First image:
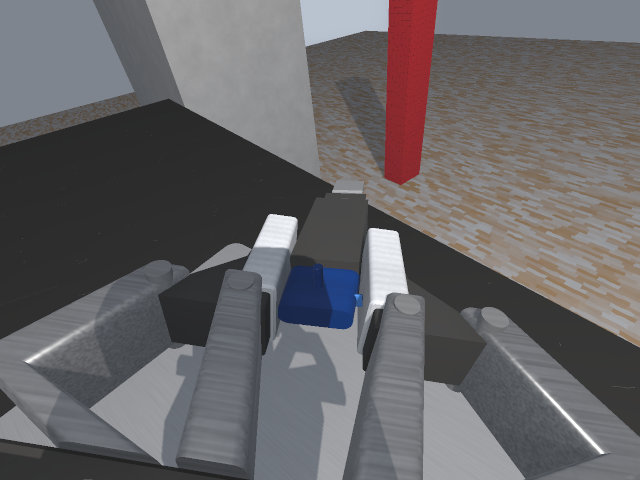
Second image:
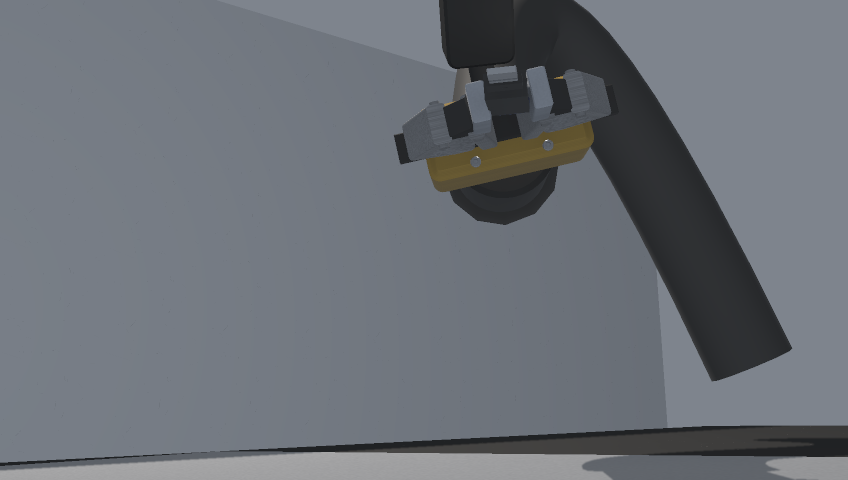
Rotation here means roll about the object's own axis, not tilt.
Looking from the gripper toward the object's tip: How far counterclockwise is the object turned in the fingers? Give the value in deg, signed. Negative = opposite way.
9

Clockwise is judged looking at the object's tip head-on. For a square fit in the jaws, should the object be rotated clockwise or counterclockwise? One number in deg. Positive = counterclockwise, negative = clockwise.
9

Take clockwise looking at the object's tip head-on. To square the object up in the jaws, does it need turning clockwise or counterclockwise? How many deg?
Counterclockwise, 9°
